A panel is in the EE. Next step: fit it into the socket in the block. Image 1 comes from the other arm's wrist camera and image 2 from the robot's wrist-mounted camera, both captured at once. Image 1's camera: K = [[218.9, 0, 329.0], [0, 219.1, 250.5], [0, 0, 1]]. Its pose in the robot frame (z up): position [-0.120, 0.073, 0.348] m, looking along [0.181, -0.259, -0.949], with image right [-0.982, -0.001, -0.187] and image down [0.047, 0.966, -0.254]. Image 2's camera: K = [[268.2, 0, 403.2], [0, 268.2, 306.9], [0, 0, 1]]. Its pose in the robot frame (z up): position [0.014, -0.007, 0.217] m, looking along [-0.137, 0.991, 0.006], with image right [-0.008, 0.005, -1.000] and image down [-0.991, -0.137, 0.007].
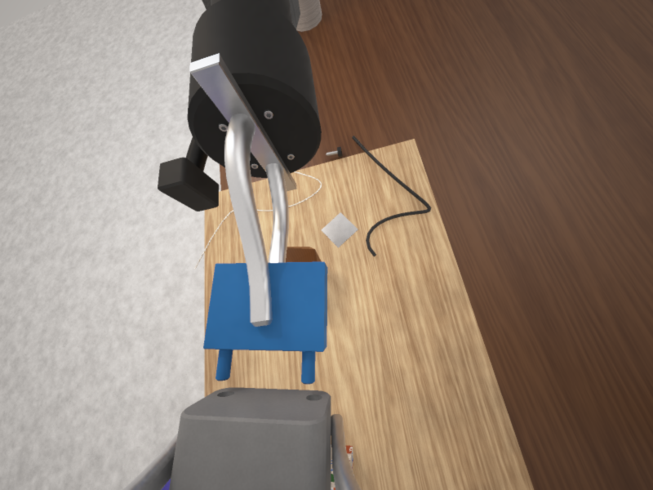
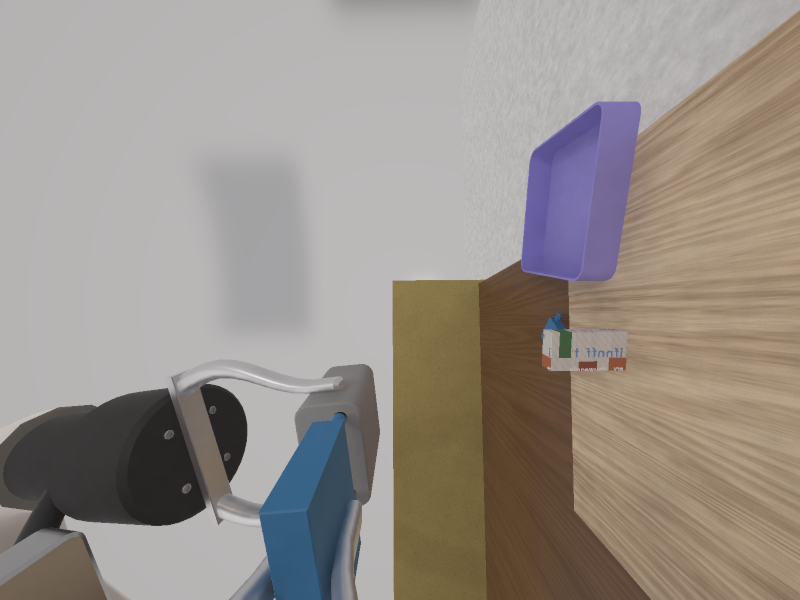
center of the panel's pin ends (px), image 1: [264, 380]
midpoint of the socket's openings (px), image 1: [269, 395]
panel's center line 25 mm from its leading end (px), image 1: [268, 322]
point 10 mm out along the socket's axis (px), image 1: [270, 370]
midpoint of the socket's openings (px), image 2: [345, 457]
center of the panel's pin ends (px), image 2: [345, 459]
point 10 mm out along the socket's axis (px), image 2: [341, 473]
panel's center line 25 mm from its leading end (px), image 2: [330, 508]
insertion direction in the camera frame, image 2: [0.00, -0.14, 0.99]
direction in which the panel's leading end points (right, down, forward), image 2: [0.00, -0.14, 0.99]
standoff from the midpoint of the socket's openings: 5 mm
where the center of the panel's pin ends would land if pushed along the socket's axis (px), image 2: [347, 451]
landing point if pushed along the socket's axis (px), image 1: [263, 394]

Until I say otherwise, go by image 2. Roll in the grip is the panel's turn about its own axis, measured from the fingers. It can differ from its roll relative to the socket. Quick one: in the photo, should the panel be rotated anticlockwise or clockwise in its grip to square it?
It should be rotated clockwise in its grip.

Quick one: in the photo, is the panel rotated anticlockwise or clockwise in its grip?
It's rotated anticlockwise in its grip.

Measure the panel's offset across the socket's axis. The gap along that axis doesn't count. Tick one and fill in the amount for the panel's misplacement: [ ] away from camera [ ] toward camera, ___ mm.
Toward camera, 3 mm

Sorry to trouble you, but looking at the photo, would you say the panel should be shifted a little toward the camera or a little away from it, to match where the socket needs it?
away

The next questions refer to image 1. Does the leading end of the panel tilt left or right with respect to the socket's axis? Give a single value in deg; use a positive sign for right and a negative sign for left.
0

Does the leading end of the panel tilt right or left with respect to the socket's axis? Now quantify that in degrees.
0°
